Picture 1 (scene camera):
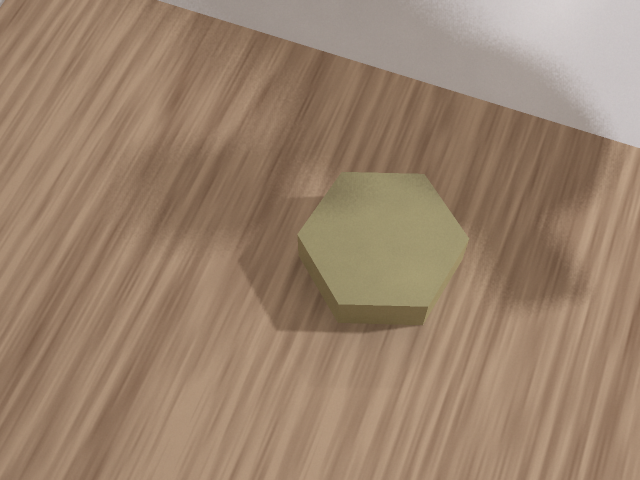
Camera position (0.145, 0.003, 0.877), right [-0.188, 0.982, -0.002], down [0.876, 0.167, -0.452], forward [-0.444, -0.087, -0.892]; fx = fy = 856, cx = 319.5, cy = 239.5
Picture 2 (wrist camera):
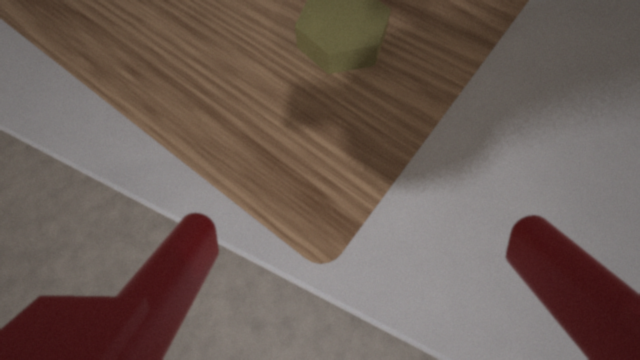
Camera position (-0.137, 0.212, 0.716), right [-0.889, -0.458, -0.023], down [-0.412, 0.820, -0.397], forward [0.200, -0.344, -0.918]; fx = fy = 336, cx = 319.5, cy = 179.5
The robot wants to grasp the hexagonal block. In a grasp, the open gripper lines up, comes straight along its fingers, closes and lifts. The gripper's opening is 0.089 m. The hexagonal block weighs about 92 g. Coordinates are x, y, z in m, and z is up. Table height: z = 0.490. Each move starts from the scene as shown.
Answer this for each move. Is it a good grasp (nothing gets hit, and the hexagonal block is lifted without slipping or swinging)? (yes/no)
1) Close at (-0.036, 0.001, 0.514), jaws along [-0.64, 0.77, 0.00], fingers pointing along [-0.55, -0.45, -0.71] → yes
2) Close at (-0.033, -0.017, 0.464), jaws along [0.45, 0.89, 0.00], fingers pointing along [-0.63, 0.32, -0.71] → no
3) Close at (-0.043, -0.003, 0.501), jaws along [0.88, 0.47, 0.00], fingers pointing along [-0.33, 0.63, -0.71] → yes
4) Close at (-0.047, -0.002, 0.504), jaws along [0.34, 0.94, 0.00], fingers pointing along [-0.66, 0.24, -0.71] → yes
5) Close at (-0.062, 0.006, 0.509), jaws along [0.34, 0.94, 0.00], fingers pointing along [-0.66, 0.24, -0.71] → yes
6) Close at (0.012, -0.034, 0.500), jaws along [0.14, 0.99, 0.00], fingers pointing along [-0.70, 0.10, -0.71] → no
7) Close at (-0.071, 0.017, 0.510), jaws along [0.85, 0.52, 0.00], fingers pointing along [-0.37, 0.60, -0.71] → no
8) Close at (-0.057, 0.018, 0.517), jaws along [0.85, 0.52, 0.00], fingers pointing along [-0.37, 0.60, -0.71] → no
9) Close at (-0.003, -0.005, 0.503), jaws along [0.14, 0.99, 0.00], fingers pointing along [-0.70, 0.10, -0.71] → no
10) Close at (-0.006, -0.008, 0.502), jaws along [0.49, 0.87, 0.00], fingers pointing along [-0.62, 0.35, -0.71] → no
